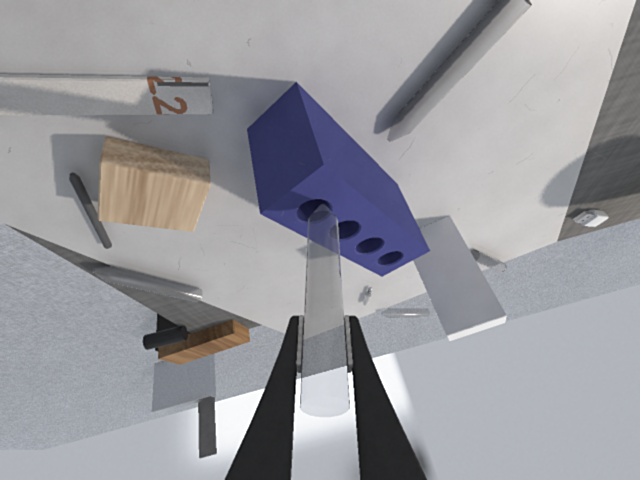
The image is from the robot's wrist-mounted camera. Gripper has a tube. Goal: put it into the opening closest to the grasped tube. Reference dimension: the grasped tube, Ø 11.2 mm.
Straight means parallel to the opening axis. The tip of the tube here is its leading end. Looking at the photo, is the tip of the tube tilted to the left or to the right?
To the right.
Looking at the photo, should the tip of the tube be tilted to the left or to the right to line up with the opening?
To the left.
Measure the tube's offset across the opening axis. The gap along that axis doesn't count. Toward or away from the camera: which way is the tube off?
Toward the camera
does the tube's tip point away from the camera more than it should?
yes
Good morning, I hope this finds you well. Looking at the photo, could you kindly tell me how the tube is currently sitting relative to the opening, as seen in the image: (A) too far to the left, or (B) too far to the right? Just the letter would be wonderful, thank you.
B
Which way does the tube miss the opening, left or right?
right
